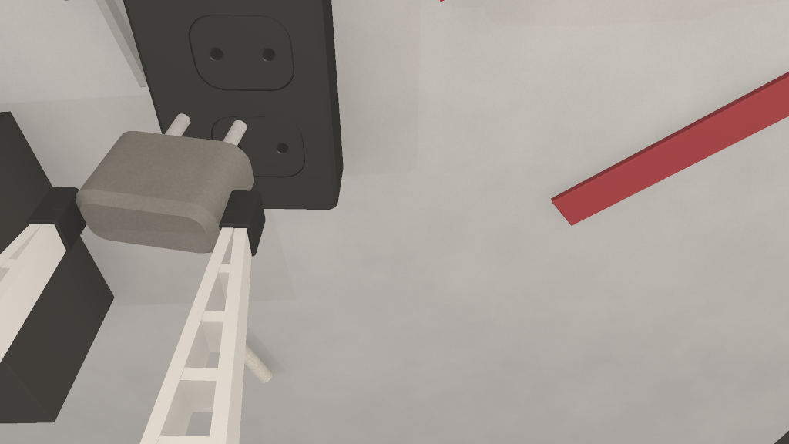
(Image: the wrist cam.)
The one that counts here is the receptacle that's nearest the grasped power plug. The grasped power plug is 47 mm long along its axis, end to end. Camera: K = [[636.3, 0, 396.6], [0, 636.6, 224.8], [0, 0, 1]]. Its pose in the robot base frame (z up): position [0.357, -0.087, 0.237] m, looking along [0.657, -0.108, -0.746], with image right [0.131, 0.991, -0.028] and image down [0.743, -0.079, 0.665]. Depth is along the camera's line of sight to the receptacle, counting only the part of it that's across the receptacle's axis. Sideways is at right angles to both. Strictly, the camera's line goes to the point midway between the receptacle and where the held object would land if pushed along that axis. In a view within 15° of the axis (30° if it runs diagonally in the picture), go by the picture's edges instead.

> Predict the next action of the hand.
Tilt the grasped power plug's rear end 5 degrees right and 9 degrees toward the camera, pivoting on its tip. Shift the grasped power plug 4 mm toward the camera. Then push it straight in.
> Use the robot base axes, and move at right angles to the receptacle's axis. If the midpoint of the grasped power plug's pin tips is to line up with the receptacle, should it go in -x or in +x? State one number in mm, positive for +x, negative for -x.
-3
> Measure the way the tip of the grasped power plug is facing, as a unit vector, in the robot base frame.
[-0.07, 0.17, -0.98]
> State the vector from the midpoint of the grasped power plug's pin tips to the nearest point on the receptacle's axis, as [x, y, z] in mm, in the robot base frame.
[-3.1, 2.3, 0.0]
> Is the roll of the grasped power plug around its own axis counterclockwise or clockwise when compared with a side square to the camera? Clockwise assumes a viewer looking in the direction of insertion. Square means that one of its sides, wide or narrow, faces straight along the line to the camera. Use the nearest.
counterclockwise
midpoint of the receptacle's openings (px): [242, 54]
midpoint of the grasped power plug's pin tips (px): [212, 121]
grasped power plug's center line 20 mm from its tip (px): [186, 162]
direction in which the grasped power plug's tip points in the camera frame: [0.19, -0.72, 0.67]
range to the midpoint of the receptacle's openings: 24.4 cm
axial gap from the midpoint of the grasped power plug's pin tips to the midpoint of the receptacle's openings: 39 mm
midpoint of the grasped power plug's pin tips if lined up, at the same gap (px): [216, 112]
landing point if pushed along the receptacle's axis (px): [238, 63]
